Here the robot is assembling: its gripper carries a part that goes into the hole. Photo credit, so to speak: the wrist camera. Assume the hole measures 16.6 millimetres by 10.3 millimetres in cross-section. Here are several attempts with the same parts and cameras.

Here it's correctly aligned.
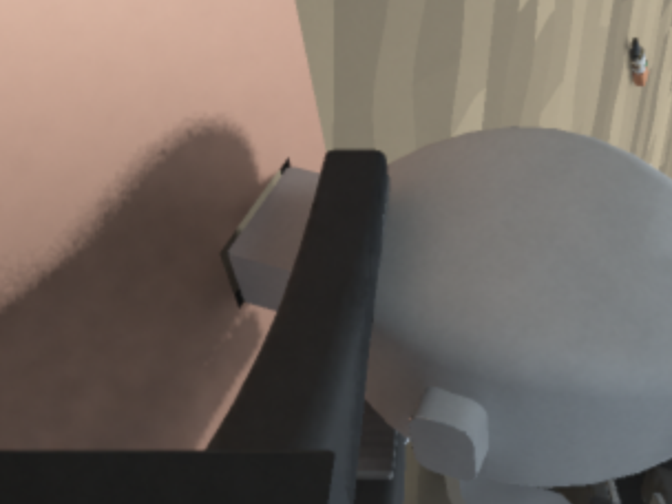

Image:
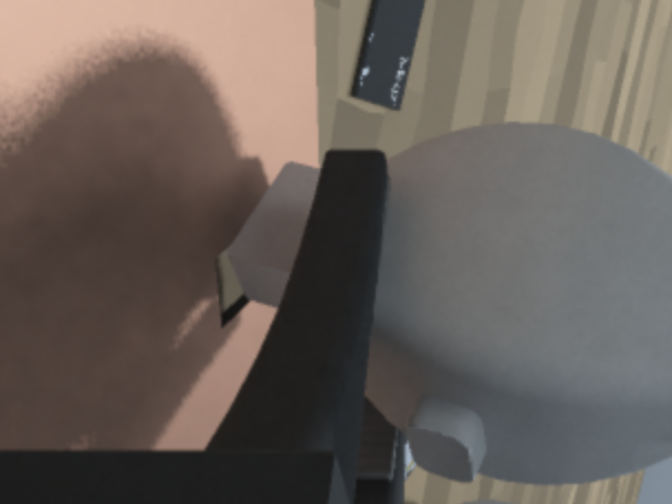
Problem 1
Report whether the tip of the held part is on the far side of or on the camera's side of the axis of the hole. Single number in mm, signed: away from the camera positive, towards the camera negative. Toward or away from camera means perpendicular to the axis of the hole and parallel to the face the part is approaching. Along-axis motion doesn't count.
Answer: -4.7
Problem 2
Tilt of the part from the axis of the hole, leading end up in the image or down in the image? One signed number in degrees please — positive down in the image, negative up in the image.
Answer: 0
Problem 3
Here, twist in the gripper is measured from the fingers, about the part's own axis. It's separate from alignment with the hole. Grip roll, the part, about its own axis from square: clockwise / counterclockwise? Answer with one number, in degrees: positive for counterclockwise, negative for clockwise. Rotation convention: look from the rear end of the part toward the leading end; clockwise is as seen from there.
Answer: +4
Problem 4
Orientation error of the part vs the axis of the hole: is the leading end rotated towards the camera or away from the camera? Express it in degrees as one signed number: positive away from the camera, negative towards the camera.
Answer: 0
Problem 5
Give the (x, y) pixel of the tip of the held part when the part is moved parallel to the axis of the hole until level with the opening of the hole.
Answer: (247, 224)
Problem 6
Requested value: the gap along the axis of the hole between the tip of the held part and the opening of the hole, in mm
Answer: 2.4

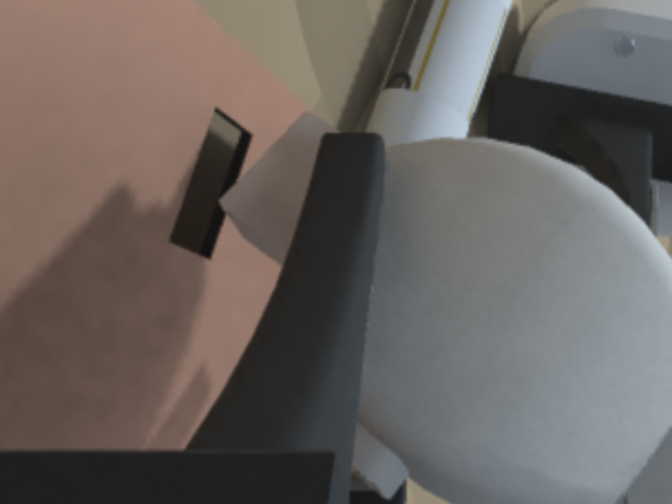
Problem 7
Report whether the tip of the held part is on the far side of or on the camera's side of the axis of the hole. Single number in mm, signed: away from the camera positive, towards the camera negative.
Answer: +0.5
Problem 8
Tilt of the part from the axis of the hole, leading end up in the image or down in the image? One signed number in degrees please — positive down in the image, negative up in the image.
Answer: -19
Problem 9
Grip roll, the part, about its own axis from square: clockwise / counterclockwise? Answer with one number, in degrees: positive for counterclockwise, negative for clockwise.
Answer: +15
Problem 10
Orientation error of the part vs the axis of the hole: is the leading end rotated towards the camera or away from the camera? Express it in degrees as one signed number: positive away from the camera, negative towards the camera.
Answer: +4
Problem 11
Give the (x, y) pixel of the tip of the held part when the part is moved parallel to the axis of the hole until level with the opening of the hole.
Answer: (221, 159)
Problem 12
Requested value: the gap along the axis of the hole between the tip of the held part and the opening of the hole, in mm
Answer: 6.7

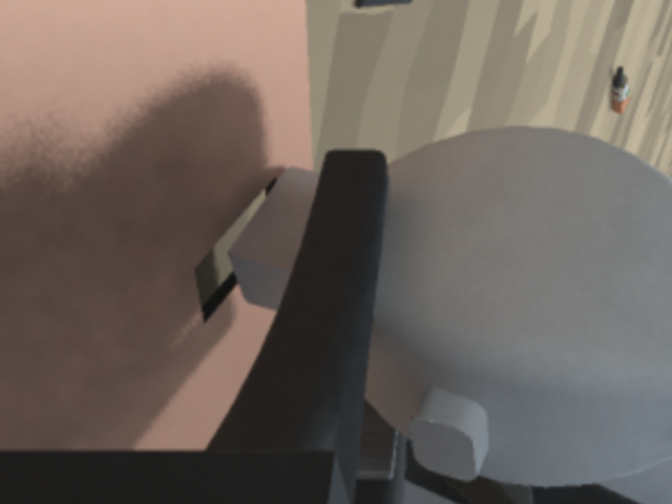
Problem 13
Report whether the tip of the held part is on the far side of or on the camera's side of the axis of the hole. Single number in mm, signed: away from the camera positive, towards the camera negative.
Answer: +1.6
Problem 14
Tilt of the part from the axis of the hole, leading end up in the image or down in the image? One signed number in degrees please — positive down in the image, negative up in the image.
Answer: +8
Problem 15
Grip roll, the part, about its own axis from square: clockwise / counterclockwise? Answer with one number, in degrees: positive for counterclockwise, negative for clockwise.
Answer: 0
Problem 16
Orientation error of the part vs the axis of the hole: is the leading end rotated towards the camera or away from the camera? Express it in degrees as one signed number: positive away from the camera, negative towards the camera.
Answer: +4
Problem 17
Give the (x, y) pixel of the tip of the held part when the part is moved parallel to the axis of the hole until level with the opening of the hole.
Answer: (256, 228)
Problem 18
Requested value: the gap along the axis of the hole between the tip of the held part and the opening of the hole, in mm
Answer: 1.2

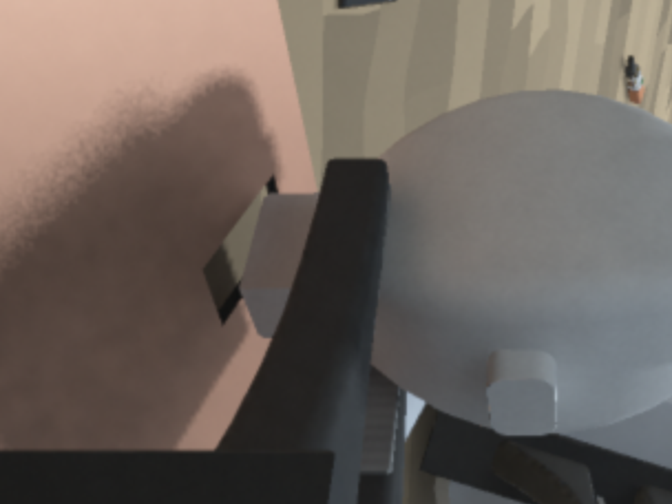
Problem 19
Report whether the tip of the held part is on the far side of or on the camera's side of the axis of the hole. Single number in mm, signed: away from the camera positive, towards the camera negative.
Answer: -1.0
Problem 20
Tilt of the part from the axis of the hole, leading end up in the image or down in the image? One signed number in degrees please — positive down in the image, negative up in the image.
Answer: +16
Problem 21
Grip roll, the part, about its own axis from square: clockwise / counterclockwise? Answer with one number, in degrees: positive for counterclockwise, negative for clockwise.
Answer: -1
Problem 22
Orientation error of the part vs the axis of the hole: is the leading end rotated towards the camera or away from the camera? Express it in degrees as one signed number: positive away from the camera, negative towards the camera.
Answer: -9
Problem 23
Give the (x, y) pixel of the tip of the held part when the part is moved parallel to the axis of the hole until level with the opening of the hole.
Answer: (241, 259)
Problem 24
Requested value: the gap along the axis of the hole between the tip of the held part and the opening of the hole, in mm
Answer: 2.6

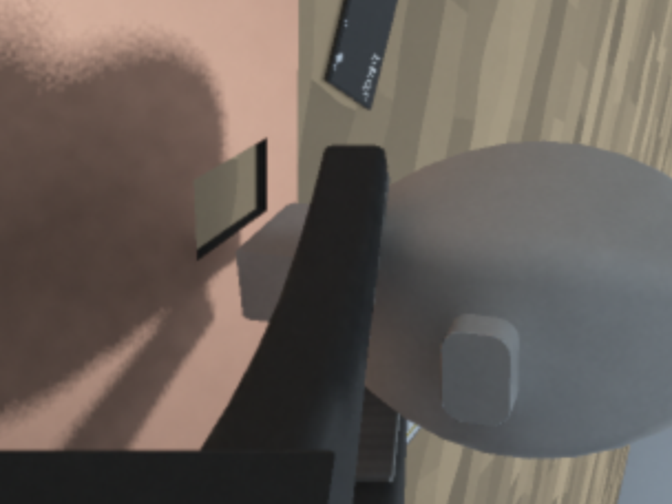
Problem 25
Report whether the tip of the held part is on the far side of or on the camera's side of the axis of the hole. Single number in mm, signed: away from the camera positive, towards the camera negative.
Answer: +0.6
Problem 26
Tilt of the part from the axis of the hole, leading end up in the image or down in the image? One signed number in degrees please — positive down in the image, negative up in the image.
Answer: +7
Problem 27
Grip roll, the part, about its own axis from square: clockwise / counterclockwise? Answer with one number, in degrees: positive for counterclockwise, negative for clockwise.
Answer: -24
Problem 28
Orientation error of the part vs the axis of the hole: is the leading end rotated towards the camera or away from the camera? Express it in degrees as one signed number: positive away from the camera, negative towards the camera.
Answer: -2
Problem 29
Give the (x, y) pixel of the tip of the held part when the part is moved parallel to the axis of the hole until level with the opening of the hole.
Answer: (223, 248)
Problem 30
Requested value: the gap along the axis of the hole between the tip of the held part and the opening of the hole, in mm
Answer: 5.7
